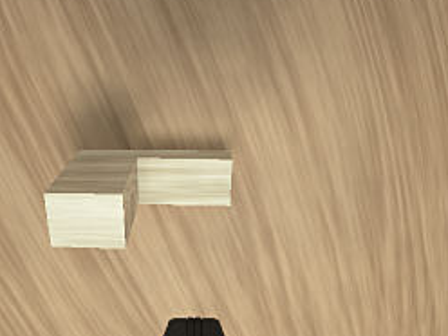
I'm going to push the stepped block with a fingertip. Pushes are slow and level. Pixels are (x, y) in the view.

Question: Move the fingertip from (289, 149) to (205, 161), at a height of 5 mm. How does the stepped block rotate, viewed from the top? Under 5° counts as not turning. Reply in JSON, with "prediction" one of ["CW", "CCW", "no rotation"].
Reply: {"prediction": "no rotation"}
